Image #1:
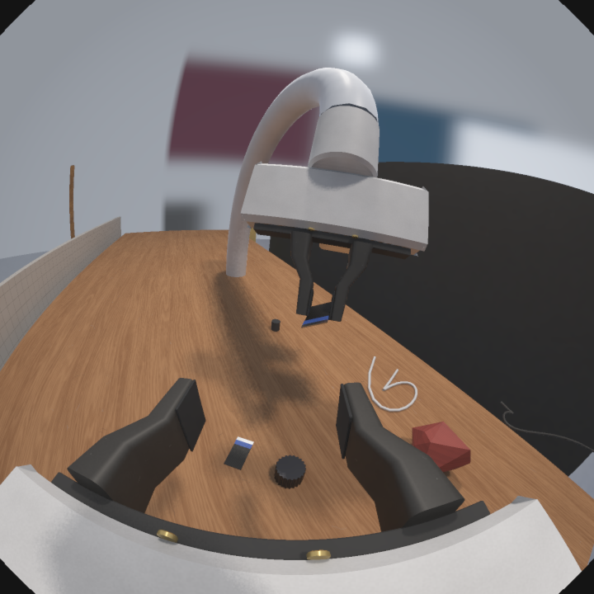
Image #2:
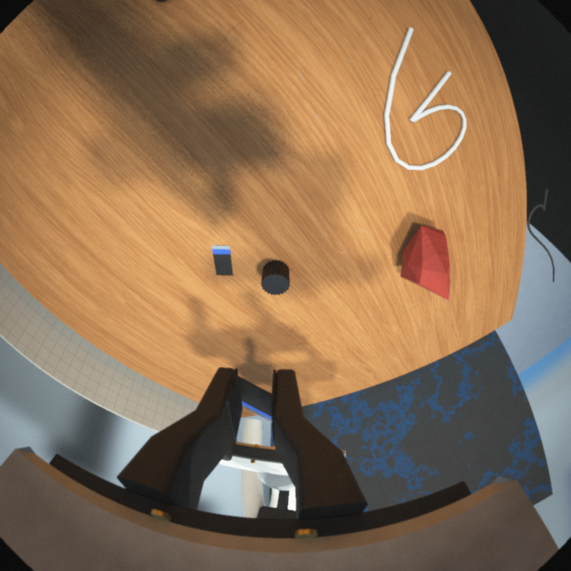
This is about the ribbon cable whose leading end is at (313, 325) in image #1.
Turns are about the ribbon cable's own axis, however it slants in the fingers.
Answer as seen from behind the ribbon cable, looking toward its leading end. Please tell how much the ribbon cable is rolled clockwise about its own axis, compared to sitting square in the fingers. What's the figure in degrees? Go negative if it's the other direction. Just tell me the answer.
26.6
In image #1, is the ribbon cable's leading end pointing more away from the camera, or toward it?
toward
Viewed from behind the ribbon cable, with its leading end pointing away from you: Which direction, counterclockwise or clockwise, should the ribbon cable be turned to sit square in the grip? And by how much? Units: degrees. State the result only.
counterclockwise, 26.6°
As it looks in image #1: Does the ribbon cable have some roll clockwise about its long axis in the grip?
no
